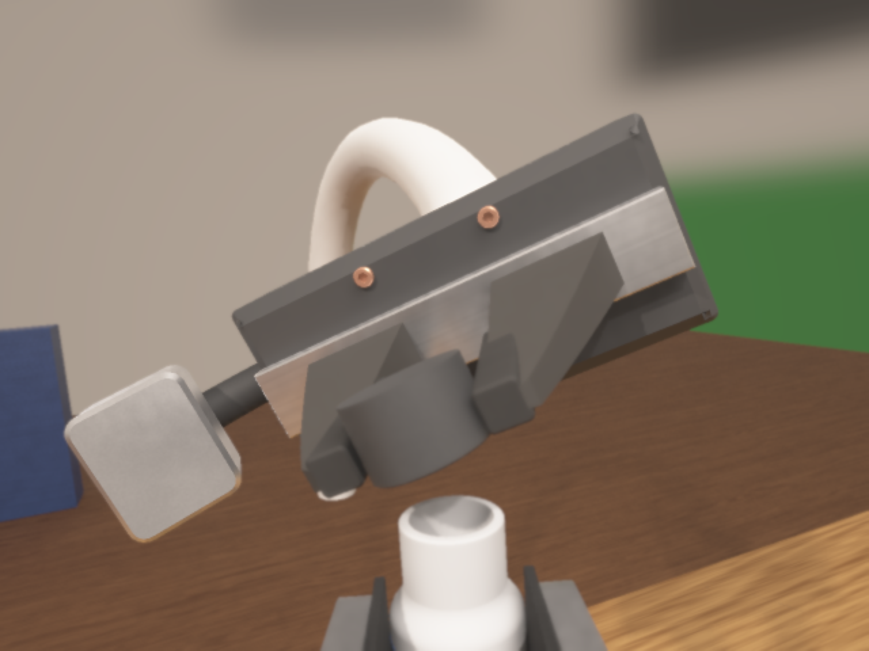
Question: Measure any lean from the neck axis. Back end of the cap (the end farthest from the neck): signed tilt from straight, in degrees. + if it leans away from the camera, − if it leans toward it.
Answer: 5°
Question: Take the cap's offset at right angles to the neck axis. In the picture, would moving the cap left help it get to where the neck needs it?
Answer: No
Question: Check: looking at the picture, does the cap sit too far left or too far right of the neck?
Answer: Too far left
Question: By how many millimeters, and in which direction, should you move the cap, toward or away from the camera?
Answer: 1 mm toward the camera
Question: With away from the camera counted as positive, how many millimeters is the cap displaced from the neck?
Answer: 1 mm
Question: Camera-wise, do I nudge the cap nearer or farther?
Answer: nearer
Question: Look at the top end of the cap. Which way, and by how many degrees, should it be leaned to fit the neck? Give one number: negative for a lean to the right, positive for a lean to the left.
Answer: -21°
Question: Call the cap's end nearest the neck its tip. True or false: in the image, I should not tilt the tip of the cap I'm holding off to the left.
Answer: False
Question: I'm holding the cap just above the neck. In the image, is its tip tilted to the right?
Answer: Yes
